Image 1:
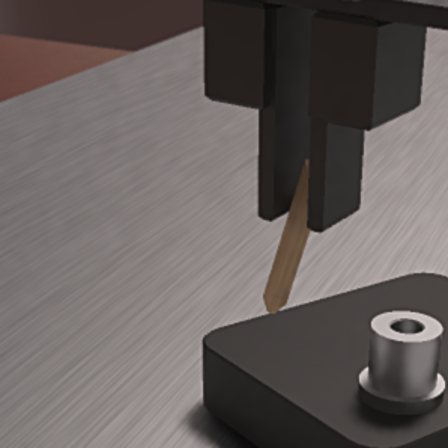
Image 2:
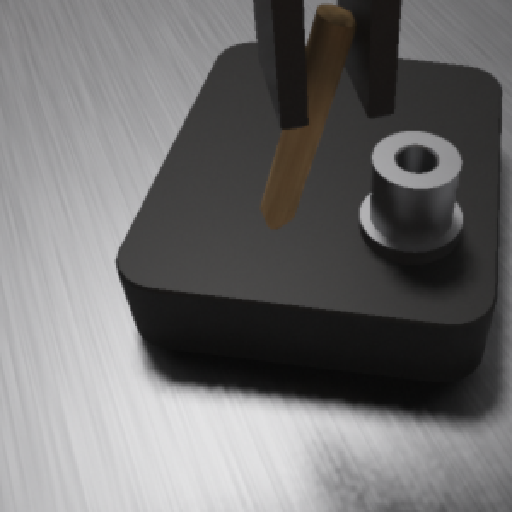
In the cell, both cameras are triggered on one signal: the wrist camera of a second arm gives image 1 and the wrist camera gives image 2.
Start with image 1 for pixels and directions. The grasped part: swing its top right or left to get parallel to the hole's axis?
Left

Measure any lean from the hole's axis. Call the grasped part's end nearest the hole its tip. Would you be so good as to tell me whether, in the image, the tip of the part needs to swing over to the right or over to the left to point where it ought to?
It needs to swing 15° over to the right.

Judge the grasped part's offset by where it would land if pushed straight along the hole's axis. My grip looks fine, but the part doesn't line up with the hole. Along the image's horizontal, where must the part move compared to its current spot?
To the right of it.

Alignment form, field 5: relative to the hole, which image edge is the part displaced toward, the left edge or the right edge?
Left edge

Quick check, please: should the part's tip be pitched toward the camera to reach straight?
Yes

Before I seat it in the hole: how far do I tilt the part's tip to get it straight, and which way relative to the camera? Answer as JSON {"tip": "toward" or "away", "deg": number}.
{"tip": "toward", "deg": 8}

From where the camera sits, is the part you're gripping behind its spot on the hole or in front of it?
Behind

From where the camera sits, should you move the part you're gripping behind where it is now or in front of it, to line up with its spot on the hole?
In front
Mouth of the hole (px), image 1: [406, 326]
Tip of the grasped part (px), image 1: [270, 311]
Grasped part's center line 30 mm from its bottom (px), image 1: [307, 198]
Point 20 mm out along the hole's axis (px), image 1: [414, 244]
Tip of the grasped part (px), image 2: [273, 225]
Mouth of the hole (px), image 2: [416, 158]
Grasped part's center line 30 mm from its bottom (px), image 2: [321, 68]
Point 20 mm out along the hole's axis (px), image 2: [426, 64]
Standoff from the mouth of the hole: 1.1 mm
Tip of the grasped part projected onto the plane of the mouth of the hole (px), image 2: [273, 230]
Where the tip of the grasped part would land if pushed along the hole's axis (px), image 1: [270, 315]

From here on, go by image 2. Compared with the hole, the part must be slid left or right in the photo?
Right

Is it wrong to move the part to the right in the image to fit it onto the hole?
No
